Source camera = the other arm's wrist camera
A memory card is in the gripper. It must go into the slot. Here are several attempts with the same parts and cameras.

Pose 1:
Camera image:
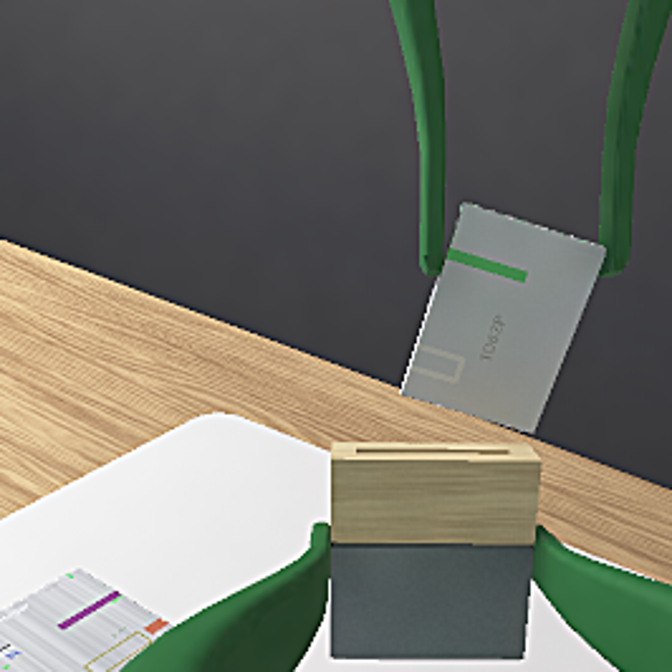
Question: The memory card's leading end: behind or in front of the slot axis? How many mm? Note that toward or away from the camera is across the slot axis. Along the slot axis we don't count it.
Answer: 13 mm behind

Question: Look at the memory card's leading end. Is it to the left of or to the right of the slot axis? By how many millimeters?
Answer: 5 mm right

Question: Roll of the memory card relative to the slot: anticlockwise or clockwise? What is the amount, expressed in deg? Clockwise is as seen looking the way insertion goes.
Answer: 0.0°

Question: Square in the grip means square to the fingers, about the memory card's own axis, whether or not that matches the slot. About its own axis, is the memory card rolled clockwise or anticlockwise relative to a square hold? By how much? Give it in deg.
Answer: 0.7° clockwise

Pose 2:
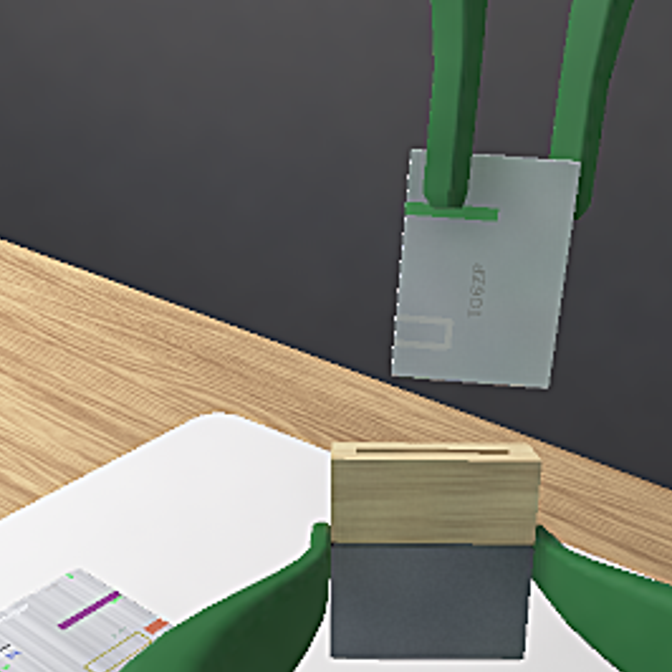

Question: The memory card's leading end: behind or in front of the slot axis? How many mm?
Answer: 2 mm in front

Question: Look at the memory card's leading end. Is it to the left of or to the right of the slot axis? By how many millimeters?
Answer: 5 mm right

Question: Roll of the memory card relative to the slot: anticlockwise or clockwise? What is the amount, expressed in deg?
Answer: 2.8° clockwise

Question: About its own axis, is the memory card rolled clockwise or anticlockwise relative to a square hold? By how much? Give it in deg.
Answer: 26.9° clockwise

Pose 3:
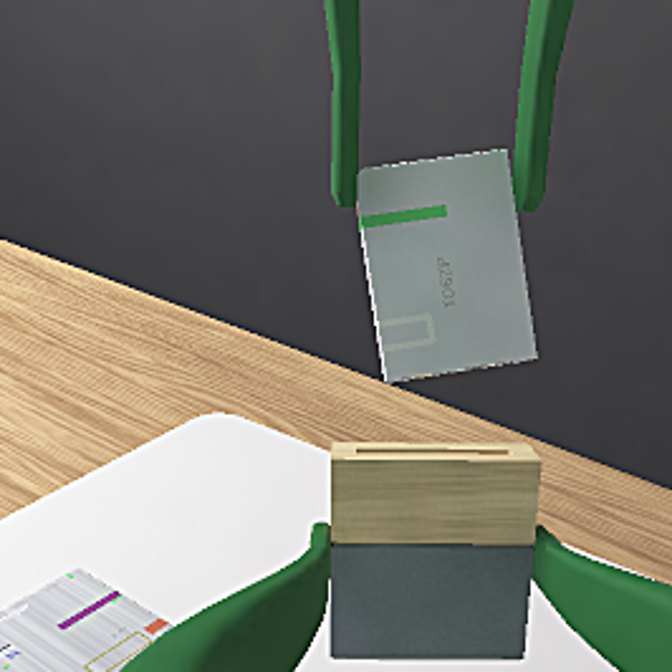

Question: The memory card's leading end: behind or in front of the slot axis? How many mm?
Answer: 1 mm behind

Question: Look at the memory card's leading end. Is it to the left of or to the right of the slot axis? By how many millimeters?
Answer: 4 mm right

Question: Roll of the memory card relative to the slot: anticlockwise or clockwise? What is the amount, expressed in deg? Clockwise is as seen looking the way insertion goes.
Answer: 6.6° anticlockwise

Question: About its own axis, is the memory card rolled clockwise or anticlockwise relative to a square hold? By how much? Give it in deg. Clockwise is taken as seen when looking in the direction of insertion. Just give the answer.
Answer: 1.4° clockwise

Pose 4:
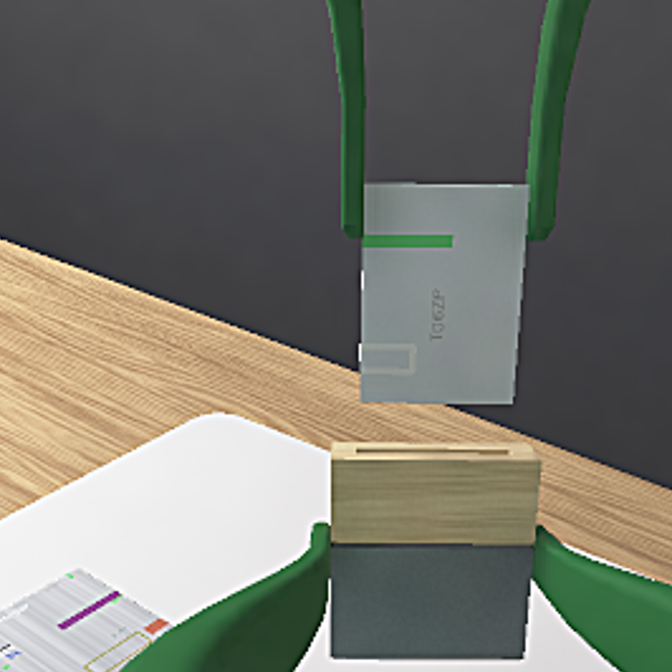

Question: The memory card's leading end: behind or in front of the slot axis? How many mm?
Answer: 0 mm

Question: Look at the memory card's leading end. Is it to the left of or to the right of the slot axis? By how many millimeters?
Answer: 0 mm

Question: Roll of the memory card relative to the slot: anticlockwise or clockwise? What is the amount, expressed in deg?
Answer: 0.0°

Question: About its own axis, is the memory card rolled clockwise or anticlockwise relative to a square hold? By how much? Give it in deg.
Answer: 0.0°

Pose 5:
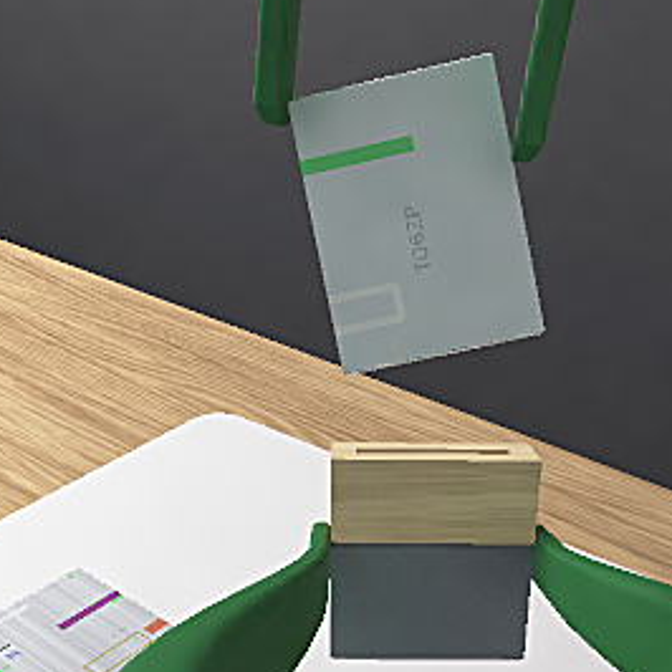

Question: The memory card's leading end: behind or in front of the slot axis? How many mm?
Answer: 33 mm in front

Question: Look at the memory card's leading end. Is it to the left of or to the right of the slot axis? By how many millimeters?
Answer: 1 mm right

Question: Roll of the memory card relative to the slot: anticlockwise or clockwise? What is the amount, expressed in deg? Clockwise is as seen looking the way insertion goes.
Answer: 1.3° clockwise

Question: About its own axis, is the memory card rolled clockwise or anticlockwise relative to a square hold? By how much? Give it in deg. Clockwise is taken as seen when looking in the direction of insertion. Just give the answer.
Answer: 1.9° anticlockwise

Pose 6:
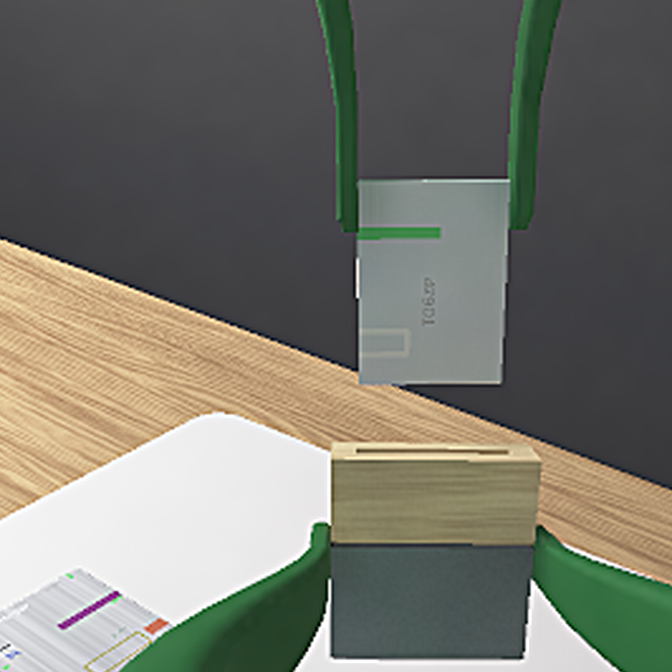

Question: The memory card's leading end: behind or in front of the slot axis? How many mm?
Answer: 12 mm behind

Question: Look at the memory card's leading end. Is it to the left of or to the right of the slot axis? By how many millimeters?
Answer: 1 mm left

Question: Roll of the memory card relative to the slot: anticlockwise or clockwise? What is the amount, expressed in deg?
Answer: 0.0°

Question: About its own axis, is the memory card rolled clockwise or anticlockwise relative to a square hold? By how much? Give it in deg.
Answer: 0.0°

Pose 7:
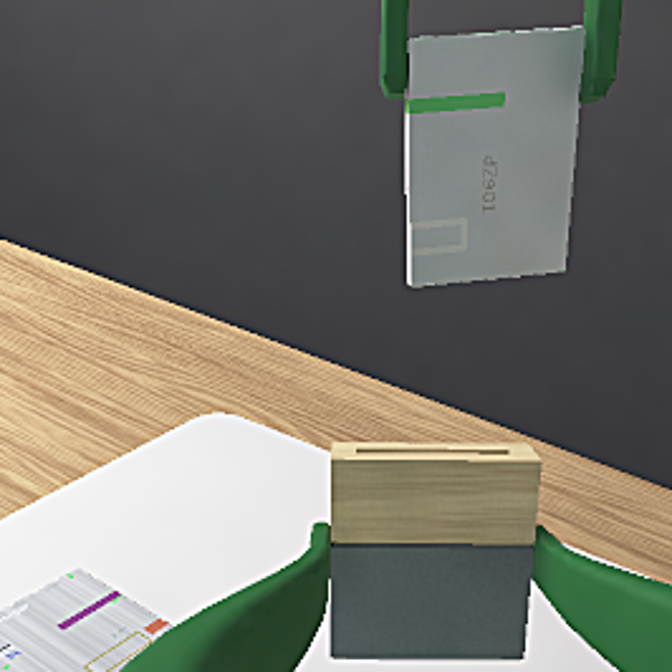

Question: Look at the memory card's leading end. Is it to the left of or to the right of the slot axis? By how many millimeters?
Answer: 7 mm right

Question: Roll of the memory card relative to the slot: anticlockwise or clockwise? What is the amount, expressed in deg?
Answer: 10.0° anticlockwise

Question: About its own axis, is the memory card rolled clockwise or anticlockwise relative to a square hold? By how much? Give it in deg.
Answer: 10.4° anticlockwise

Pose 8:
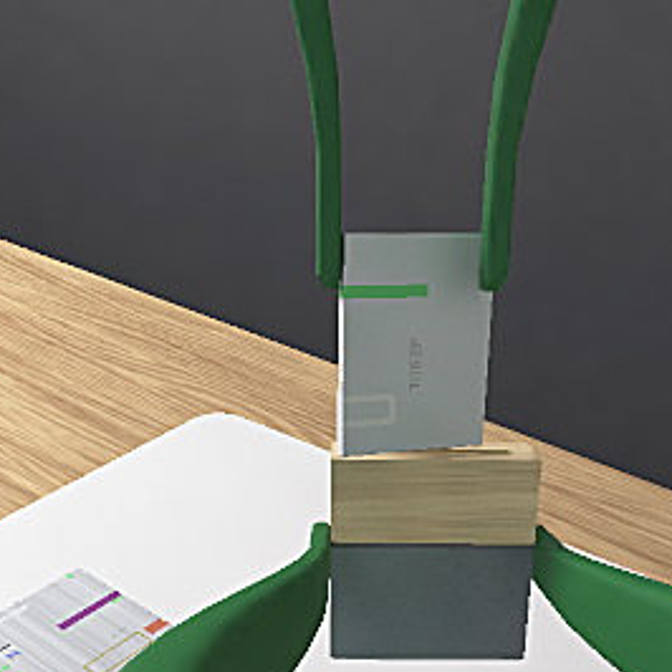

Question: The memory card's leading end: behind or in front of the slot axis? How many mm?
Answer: 4 mm in front

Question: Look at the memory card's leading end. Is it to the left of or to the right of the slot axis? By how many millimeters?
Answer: 3 mm left

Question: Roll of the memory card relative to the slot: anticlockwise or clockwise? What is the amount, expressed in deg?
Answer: 20.4° anticlockwise

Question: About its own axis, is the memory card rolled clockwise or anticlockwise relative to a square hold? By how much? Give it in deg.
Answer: 20.4° anticlockwise
